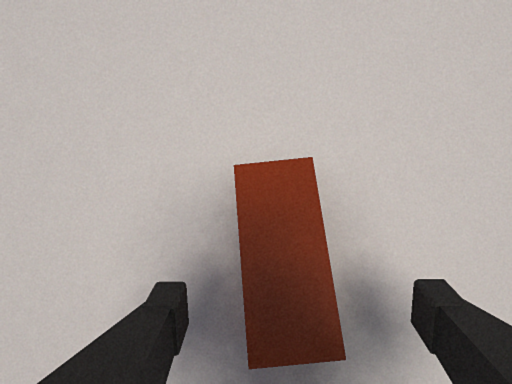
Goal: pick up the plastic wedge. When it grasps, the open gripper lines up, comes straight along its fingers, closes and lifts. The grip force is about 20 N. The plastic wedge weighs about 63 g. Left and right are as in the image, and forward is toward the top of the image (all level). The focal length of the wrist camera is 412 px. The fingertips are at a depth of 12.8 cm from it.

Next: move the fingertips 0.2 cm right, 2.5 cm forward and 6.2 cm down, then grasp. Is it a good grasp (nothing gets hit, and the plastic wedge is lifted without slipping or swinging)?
No
